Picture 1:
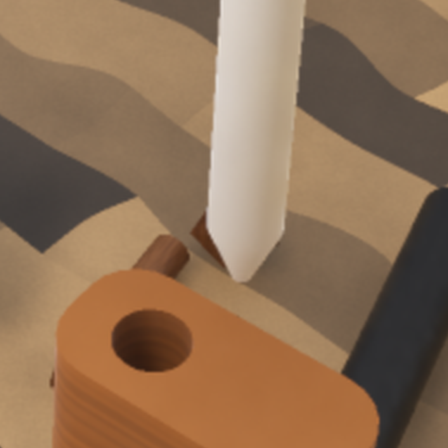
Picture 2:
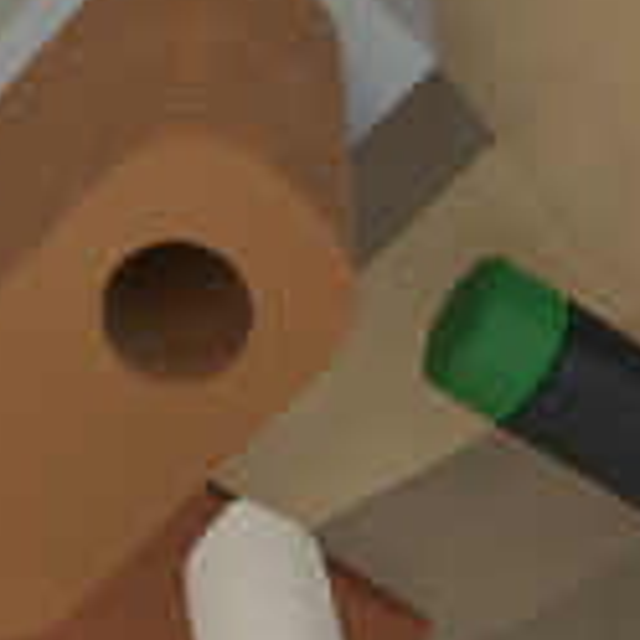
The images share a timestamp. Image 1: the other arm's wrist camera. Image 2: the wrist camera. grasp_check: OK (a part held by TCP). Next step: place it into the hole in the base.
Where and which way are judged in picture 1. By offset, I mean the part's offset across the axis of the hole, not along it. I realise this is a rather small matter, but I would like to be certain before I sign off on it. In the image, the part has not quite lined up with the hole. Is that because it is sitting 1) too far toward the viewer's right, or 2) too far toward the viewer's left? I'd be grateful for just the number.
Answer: 1
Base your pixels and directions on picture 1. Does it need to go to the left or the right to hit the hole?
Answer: left
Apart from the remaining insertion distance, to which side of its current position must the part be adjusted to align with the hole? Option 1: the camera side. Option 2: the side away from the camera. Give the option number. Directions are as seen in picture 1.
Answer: 1
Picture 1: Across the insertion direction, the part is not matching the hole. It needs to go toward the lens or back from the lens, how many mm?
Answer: Toward the lens, 8 mm.
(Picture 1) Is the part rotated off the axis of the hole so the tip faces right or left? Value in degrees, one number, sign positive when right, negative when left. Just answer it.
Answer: +2
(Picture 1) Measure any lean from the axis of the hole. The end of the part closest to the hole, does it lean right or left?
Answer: It leans right.
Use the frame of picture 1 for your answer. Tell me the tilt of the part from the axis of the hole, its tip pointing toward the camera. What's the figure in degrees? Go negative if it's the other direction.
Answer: +6
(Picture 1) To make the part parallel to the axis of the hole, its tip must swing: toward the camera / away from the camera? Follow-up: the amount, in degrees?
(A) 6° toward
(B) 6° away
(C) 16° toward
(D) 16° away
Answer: B
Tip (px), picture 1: (241, 275)
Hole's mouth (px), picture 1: (152, 340)
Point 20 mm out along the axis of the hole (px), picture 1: (159, 249)
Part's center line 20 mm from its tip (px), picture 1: (249, 171)
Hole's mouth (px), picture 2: (176, 314)
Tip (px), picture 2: (242, 514)
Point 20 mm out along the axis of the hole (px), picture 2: (170, 435)
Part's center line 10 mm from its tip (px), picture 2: (255, 577)
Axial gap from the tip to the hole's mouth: 0.007 m
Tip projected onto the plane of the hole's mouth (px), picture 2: (243, 472)
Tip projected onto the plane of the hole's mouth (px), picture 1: (237, 307)
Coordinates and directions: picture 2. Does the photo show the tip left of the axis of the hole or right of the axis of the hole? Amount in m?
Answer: 0.006 m right
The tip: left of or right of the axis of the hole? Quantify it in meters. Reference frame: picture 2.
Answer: 0.006 m right
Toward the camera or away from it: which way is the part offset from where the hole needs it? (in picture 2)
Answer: Away
